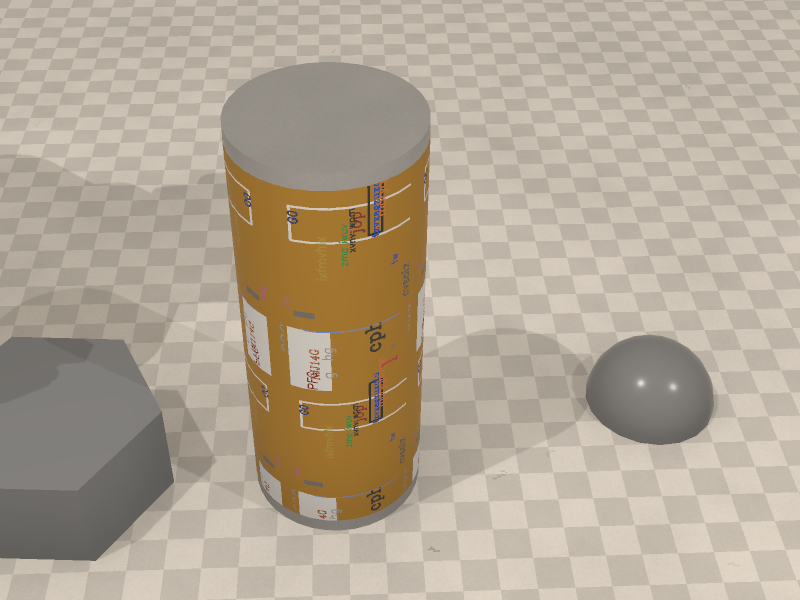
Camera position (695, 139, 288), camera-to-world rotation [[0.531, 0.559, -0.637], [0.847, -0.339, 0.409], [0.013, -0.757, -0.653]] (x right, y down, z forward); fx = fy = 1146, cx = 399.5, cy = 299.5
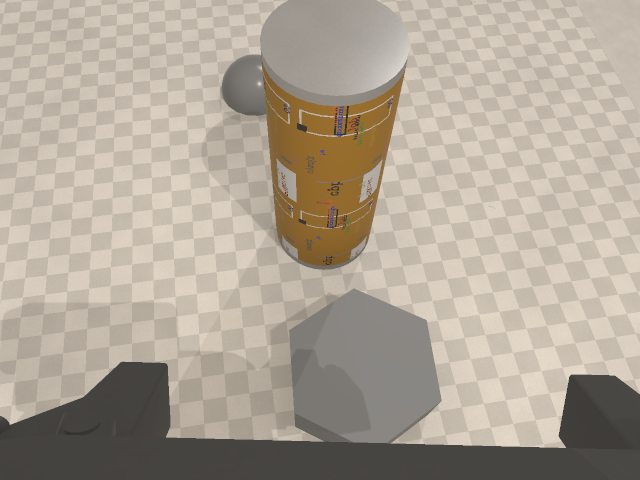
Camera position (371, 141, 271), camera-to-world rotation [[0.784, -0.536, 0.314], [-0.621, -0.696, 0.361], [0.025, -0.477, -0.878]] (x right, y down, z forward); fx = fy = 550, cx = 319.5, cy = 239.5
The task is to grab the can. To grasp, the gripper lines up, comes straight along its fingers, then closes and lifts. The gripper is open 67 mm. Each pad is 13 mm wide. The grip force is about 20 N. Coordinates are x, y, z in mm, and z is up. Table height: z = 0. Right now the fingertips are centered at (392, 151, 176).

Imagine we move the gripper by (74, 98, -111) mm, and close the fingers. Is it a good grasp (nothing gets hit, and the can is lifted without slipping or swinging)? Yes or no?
Yes

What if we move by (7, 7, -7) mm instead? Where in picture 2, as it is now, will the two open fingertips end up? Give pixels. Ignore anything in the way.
(187, 352) and (541, 362)
